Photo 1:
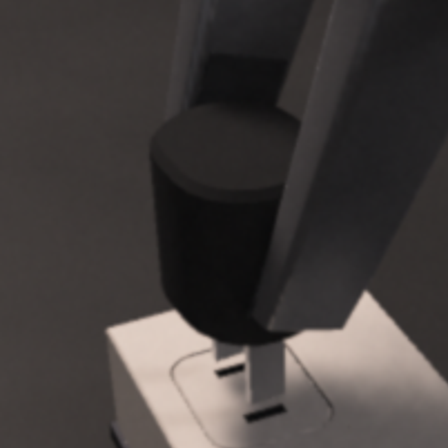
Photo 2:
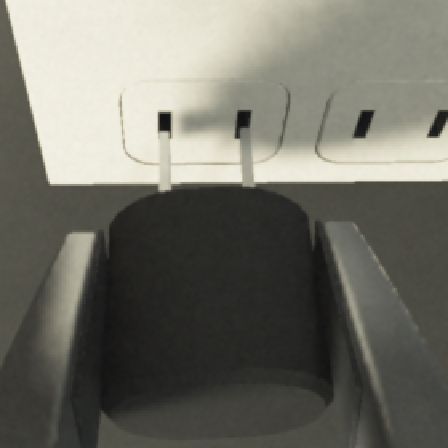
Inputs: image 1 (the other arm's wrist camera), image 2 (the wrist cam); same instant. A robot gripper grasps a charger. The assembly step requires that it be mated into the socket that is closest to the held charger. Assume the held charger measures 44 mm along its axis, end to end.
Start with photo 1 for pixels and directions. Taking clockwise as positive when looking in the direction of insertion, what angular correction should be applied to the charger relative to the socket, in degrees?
3.9°
